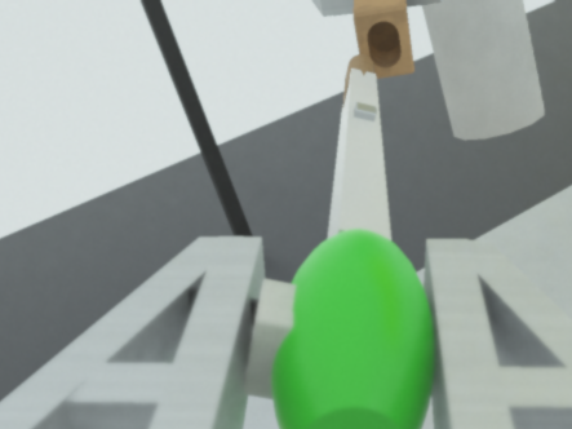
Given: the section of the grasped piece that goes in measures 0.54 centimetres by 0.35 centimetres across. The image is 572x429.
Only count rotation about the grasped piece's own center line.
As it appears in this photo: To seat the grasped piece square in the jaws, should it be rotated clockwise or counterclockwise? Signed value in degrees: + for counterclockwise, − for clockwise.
13

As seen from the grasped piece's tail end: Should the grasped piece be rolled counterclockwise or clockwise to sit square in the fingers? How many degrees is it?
13° counterclockwise

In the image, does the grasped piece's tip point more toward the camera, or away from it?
away
